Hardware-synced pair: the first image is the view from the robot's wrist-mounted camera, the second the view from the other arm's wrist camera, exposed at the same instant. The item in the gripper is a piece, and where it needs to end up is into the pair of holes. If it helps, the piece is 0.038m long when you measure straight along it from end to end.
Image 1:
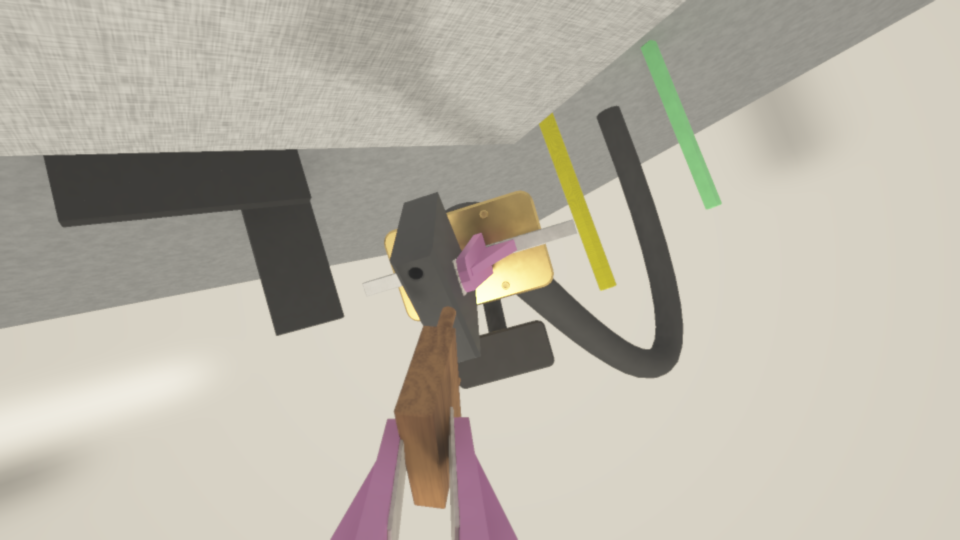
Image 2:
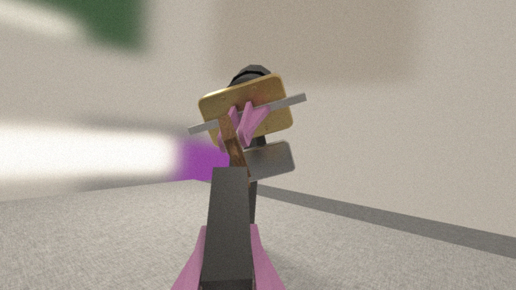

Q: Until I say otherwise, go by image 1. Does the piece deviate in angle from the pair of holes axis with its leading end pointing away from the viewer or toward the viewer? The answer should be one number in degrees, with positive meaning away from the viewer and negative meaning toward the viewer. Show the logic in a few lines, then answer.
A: Leading end at (452, 346)
30 mm back along its center line: (429, 436)
If it were straight, that would be at (451, 432)
The difference has a component of 5.2 px away from the viewer
At about 2.62 px/mm, that's 5.2 / 2.62 = 2.0 mm
Its back end leans asin(2.0 / 30) = 4° that way, so its leading end points toward the viewer
Answer: -4
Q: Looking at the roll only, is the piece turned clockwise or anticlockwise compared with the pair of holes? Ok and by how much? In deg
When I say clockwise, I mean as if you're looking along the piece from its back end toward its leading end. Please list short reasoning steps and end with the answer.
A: Across its leading end, its midline runs from (445, 345) to (458, 347)
Matched to the pair of holes, that would run from (446, 347) to (458, 345)
So it's rolled about 17° clockwise
Answer: 17° clockwise
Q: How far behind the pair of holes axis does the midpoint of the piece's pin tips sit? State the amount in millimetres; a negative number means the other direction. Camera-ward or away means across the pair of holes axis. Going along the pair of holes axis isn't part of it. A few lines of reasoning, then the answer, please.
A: Image 1: leading end at (452, 346), pair of holes at (431, 306)
Image 2: leading end at (242, 173), pair of holes at (228, 204)
Let g be the gap along the axis, d the offset away from image 1's camera, and s the offset to the right in image 1
s ≈ 7.2 mm
In image 1 it looks 11.5 mm out along the axis: 0.61 g + 0.79 d - 0.03 s = 11.5
In image 2 it looks 18.4 mm out along the axis: 0.81 g + 0.54 d + 0.24 s = 18.4
Solving: g = 22.0 mm, d = -2.2 mm
Answer: -2.2
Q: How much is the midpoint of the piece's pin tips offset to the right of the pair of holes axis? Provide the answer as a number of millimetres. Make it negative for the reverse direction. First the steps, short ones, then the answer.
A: Leading end at (452, 346), pair of holes at (431, 306)
Gap along the axis ≈ 22.2 mm
Pushed straight in, it lands at (452, 301)
Its miss has a component of 20.9 px to the right
Scale that way ≈ 2.92 px/mm
Offset = 20.9 / 2.92 = 7.2 mm
Answer: +7.2
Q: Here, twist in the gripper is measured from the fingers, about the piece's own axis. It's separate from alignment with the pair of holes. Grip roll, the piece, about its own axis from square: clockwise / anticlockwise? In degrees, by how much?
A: 5° anticlockwise
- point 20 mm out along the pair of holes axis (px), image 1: (428, 346)
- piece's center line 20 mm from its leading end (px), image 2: (236, 152)
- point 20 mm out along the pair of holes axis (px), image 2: (229, 176)
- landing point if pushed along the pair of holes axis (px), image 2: (243, 203)
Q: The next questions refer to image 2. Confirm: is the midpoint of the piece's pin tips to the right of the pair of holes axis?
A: yes
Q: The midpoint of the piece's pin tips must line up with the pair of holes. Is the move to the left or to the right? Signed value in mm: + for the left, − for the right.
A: +7.6
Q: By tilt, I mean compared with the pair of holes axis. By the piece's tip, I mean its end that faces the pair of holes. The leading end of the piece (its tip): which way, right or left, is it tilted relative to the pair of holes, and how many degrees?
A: Right, 11°
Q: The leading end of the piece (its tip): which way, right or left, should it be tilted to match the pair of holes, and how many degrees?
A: Left, 11°
